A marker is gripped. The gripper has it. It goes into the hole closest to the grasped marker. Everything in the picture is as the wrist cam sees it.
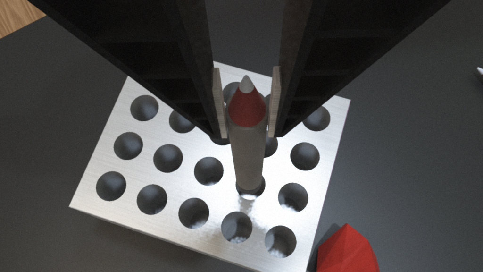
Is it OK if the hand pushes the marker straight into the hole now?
Yes. It's lined up and straight, so slide it straight in.
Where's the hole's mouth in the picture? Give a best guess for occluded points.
(250, 184)
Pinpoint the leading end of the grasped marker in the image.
(248, 182)
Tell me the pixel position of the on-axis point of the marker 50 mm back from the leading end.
(248, 150)
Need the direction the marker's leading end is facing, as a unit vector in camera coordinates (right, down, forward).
[0.01, 0.33, 0.95]
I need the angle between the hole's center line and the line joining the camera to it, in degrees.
12 degrees
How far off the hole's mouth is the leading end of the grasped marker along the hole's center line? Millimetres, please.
Hard to tell when looking along the axis: probably 0 to 20 mm. A look from the side would help.
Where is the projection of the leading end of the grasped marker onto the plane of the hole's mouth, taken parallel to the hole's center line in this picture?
(248, 184)
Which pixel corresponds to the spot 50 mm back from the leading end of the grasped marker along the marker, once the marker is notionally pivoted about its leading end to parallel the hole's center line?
(248, 150)
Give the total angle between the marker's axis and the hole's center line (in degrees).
0 degrees
